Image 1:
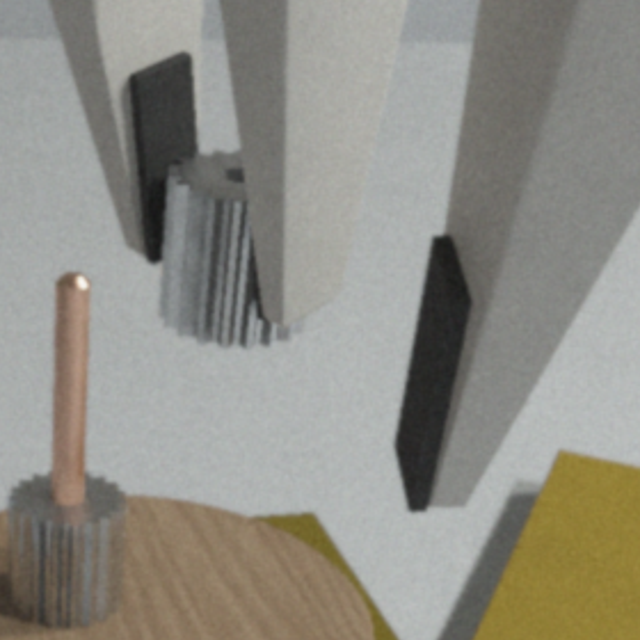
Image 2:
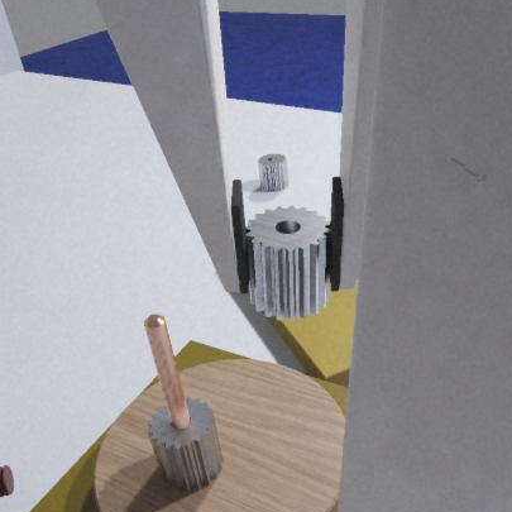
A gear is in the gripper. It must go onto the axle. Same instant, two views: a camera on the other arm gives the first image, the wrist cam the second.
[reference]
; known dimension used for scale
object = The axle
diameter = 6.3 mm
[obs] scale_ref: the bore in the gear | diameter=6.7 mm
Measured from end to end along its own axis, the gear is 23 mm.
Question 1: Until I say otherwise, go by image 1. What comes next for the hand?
Swing the gear's top 4° away from the viewer, pivoting on its leading end. Move the gear 26.0 mm to the left and 31.1 mm away from the viewer. Then slide it straight on.
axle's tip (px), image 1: (73, 274)
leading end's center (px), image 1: (231, 316)
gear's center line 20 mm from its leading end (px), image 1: (243, 192)
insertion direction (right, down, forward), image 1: [-0.02, 0.89, 0.45]
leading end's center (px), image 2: (289, 295)
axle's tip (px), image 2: (153, 317)
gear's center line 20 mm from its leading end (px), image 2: (288, 235)
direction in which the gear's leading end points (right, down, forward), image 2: [0.04, 0.81, 0.58]
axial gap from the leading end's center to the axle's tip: 5.6 mm
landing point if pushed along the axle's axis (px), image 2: (291, 310)
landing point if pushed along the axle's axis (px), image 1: (228, 350)
